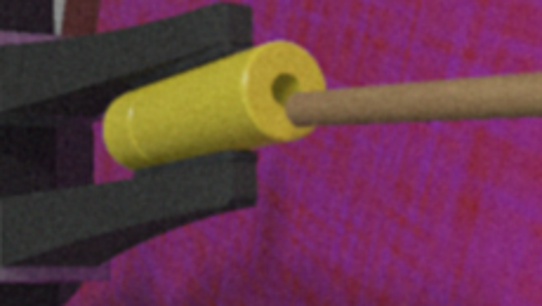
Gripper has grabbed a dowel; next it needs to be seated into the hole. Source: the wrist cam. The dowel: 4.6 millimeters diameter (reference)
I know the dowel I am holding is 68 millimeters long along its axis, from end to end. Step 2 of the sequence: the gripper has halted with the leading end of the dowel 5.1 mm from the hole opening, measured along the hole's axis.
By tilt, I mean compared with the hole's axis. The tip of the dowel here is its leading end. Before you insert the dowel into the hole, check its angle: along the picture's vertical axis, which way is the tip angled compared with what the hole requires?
Up
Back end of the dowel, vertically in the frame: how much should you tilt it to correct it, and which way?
7°, up
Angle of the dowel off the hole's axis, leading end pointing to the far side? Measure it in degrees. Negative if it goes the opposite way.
-1
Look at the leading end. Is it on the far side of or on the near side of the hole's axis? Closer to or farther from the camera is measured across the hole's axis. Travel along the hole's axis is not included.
near side
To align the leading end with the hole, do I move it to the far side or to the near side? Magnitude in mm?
2.9 mm to the far side
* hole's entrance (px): (286, 90)
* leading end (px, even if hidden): (296, 109)
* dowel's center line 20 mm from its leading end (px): (403, 103)
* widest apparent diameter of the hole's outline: 36 px
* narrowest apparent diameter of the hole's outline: 30 px
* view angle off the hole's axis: 36 degrees
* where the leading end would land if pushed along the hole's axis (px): (274, 115)
